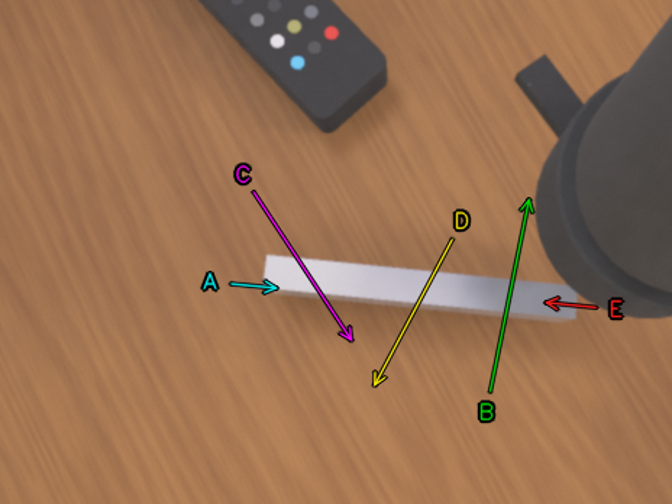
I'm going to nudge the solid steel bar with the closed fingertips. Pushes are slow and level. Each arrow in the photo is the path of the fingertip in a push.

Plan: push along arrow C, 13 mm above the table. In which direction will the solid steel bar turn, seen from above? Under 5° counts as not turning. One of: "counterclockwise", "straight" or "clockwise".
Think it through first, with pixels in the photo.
The push goes from (253, 191) to (351, 339).
In the photo, it goes mostly down.
The center of mass is at (419, 290).
The push's line passes left of the center of mass.
Pushing down, left of the center of mass, turns it counterclockwise.
Answer: counterclockwise
